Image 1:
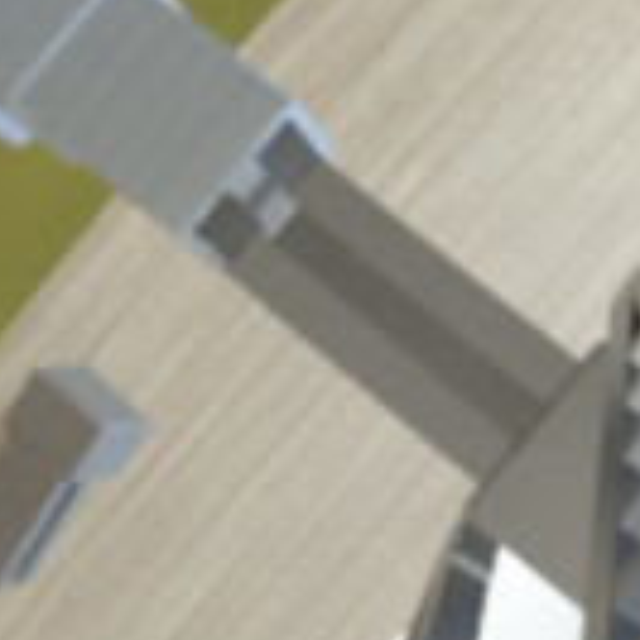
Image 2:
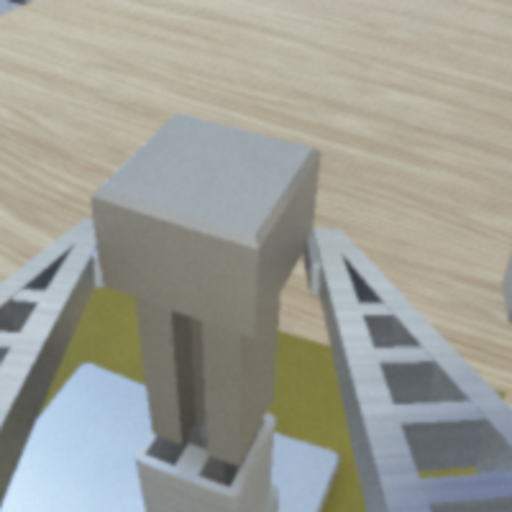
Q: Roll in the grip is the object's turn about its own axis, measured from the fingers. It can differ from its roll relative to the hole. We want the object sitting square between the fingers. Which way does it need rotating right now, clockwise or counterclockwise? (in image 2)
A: It needs rotating counterclockwise, by 22°.
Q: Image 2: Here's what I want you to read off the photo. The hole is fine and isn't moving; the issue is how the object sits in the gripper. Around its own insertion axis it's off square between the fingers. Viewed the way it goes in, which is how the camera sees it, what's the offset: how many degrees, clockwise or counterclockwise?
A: 22 degrees clockwise
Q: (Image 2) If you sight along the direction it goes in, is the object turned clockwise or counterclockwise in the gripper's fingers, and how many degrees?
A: Clockwise, 22 degrees
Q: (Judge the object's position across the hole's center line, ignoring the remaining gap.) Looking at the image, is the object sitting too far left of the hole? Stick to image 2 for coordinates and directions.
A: No
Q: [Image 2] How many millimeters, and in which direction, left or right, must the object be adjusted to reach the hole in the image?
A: 1.6 mm, left
